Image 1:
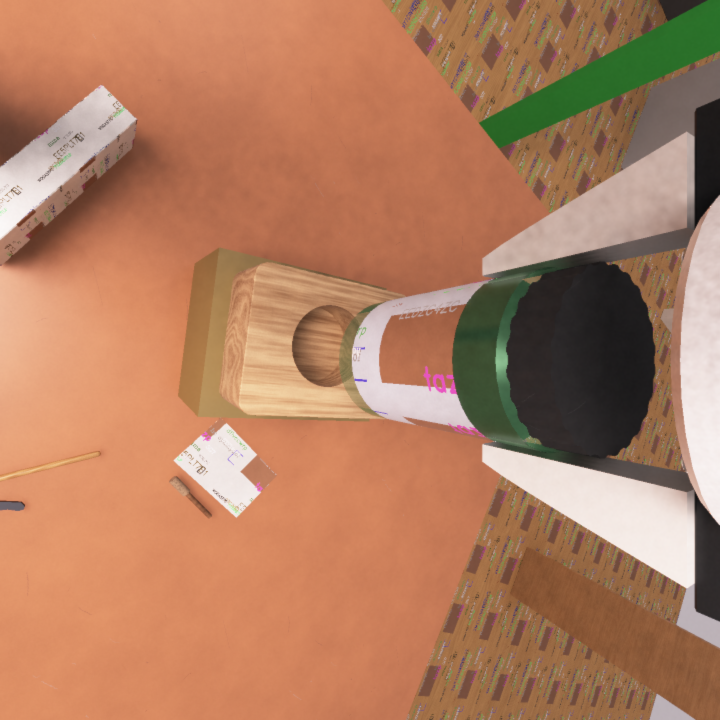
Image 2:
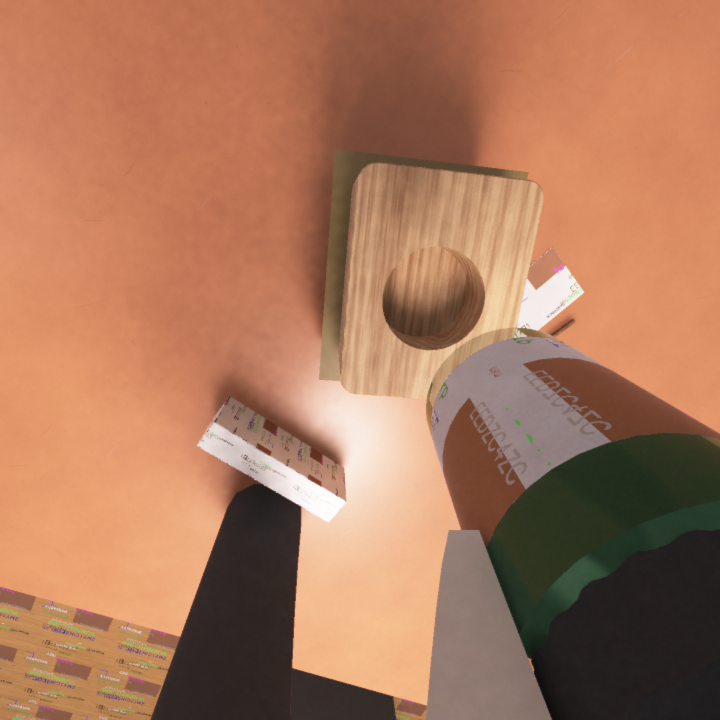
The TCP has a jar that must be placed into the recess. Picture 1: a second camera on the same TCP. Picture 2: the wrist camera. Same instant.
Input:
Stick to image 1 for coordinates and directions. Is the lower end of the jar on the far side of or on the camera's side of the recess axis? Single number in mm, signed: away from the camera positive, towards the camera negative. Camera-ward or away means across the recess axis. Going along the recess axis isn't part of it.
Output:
-18.5
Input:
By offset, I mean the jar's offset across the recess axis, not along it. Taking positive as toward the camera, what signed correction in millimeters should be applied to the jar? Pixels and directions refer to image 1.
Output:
-18.5 mm
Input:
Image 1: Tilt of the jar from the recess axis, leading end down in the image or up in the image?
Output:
Down
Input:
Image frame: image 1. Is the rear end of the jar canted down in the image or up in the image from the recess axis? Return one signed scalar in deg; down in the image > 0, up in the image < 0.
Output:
-5
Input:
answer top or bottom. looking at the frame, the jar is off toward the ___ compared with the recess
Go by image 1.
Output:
bottom
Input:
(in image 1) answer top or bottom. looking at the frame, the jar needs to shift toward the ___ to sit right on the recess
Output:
top
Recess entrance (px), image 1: (330, 346)
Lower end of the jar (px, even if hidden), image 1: (386, 360)
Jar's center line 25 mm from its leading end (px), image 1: (422, 360)
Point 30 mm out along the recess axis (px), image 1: (353, 348)
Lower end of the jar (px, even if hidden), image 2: (504, 403)
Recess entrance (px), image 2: (433, 300)
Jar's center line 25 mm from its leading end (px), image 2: (534, 441)
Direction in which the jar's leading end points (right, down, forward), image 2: [0.01, -0.31, 0.95]
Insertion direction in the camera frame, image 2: [-0.07, -0.31, 0.95]
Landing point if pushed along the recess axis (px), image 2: (435, 334)
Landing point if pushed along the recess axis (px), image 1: (304, 348)
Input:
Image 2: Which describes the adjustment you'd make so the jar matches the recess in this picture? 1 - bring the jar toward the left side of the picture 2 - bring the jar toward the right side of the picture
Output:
1
